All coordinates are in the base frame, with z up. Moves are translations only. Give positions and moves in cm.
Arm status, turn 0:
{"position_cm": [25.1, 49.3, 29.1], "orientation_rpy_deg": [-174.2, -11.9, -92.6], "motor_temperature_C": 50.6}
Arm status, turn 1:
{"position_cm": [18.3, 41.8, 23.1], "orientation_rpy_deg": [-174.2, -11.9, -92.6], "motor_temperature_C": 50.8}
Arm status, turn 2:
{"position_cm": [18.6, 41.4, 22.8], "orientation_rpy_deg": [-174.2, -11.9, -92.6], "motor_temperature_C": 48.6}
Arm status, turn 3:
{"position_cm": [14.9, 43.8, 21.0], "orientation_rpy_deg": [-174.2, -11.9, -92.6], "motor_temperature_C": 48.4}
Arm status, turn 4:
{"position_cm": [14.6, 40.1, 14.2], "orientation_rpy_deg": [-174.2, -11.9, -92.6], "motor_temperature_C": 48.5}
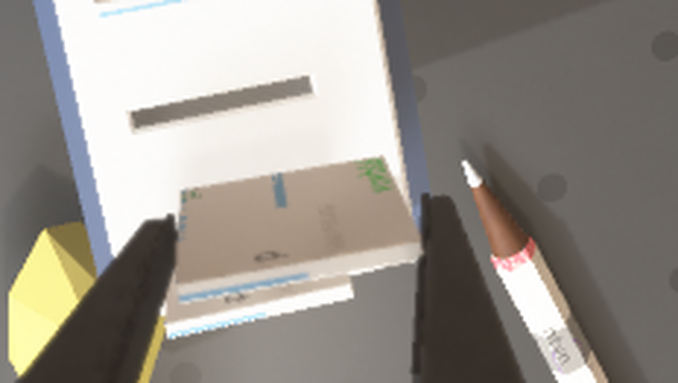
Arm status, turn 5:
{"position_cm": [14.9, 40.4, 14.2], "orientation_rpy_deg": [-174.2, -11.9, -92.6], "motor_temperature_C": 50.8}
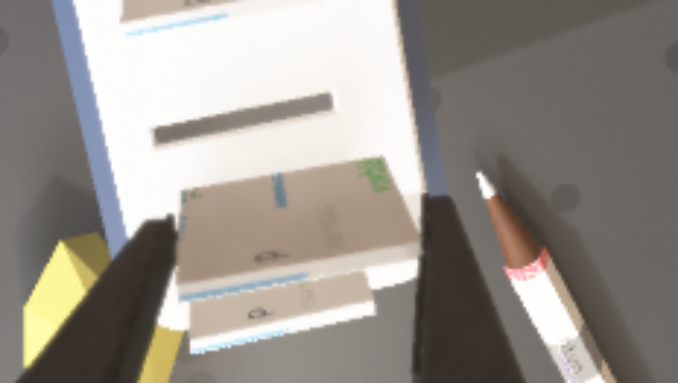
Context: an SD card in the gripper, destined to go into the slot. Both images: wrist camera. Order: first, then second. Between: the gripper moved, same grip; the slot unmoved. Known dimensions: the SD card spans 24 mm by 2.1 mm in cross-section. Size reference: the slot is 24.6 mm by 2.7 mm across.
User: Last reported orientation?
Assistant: [-174.2, -11.9, -92.6]

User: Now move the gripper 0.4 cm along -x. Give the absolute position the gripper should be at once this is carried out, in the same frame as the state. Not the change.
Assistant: [14.5, 40.4, 14.2]

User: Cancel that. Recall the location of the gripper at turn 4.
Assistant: [14.6, 40.1, 14.2]
